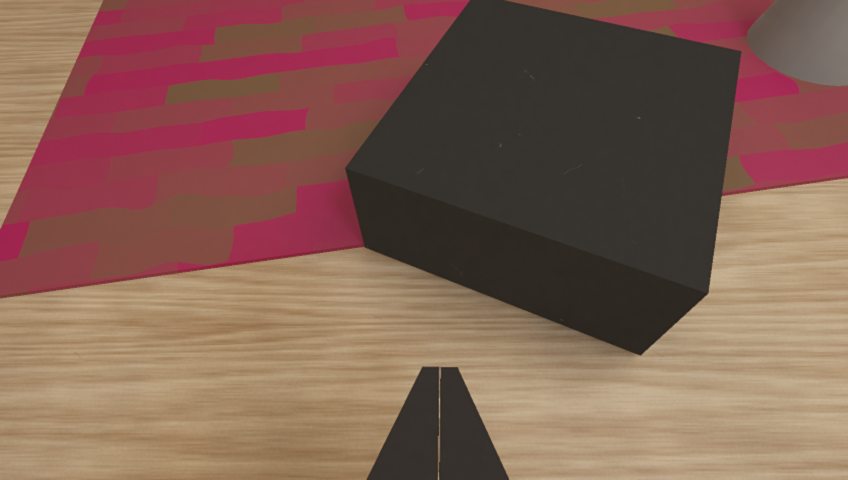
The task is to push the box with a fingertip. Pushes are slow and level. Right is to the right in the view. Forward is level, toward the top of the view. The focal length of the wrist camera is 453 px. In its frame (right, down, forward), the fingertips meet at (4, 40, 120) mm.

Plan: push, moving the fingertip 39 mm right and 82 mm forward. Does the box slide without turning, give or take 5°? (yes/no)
yes

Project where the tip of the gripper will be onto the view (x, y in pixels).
(543, 160)

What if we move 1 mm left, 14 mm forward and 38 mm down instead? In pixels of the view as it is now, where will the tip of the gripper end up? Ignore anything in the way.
(436, 377)

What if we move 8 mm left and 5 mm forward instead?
(408, 372)
